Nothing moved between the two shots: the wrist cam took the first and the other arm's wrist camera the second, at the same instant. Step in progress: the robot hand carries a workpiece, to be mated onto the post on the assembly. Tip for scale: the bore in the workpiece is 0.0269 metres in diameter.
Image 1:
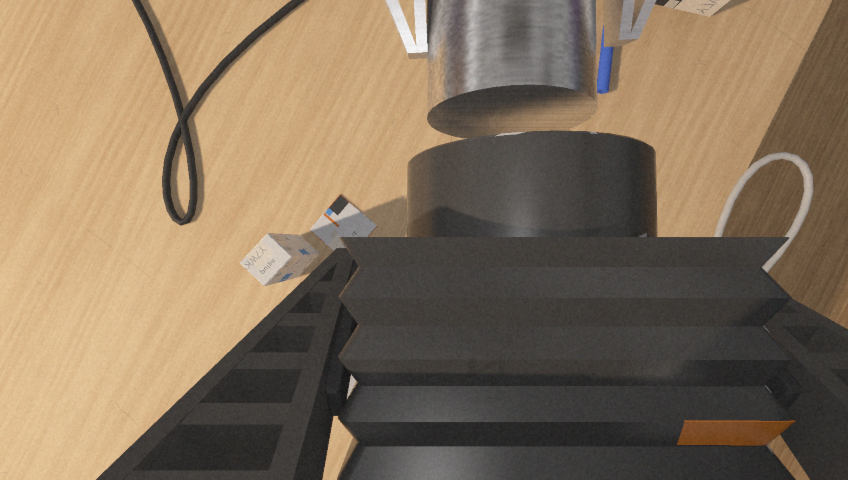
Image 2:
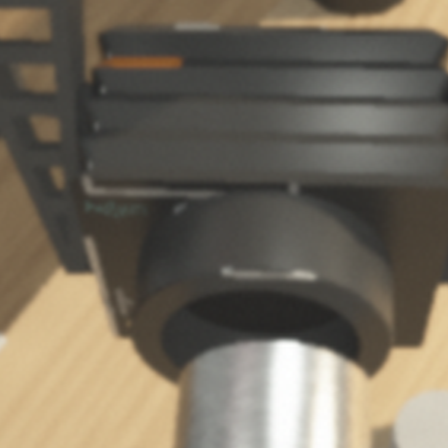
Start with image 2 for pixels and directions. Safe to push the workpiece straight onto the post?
No. Move the workpiece 2.2 mm right. Then slide it straight on.

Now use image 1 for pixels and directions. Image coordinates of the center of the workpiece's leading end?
[523, 164]

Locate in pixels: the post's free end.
[508, 118]

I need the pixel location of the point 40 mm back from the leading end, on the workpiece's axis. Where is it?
[525, 431]

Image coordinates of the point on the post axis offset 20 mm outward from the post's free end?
[509, 249]

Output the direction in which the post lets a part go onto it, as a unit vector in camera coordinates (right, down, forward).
[0.00, -1.00, 0.04]

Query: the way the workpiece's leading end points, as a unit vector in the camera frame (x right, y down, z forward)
[0.00, -1.00, 0.04]

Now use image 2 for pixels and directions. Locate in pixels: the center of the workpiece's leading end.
[259, 346]

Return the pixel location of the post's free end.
[274, 392]

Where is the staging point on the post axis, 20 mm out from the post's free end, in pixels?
[280, 265]

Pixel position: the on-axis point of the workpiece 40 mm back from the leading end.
[273, 120]

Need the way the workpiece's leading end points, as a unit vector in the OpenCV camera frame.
[-0.07, 0.88, -0.47]

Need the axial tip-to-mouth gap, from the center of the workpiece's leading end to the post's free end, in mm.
7.0 mm

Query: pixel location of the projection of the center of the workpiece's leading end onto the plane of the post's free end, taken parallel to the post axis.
[257, 393]

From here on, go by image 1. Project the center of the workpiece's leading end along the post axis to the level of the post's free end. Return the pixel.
[522, 118]
